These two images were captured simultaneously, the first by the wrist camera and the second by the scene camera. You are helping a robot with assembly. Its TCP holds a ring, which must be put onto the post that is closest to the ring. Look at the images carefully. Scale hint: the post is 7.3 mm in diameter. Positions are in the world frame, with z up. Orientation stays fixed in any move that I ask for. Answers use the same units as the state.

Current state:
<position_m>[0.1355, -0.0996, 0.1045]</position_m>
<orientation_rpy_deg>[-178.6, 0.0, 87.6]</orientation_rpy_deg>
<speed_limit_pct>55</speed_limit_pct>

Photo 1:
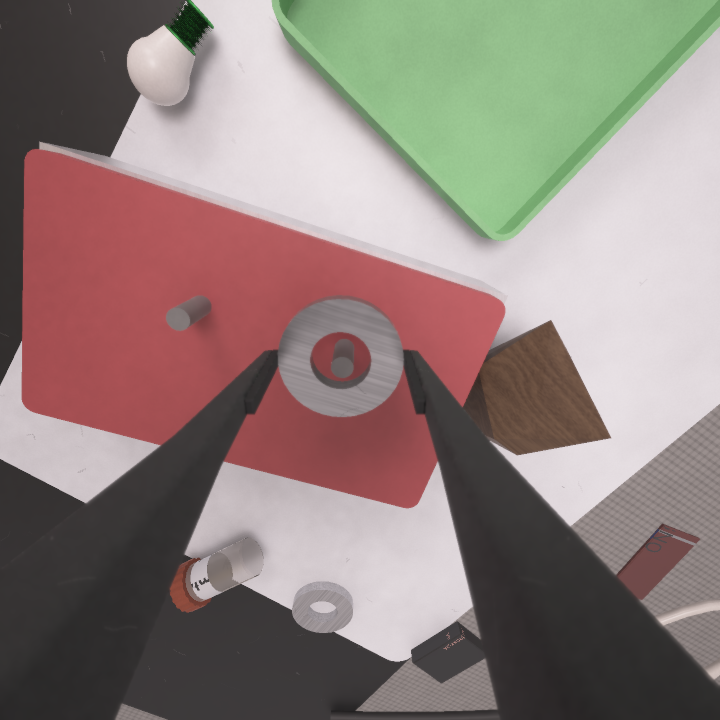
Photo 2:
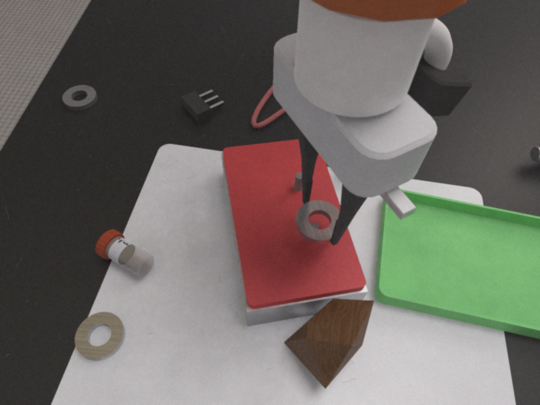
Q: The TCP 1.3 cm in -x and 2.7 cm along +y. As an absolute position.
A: [0.1225, -0.0726, 0.1045]
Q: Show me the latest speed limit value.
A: 55%
